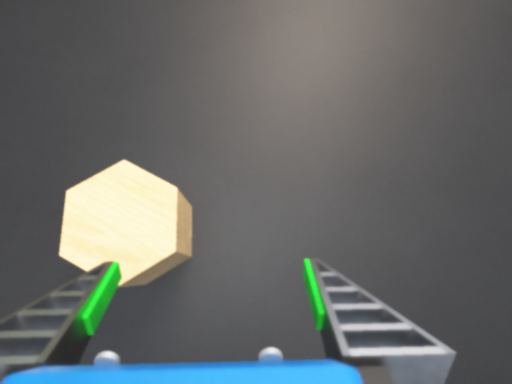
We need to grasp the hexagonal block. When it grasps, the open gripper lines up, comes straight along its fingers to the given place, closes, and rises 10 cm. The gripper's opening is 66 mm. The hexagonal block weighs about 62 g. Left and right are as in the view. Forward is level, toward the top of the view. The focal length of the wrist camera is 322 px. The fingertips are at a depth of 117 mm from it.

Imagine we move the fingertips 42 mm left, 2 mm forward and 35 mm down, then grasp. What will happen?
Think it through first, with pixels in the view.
Open fingertips: (57, 265) and (201, 263)
Their height above the table: 39 mm
Way in: clear.
The fingers overlap it by 10 mm from their tips.
They meet a corner or a slope.
That's too steep for friction to hold.
Answer: It slips out as the fingers close.
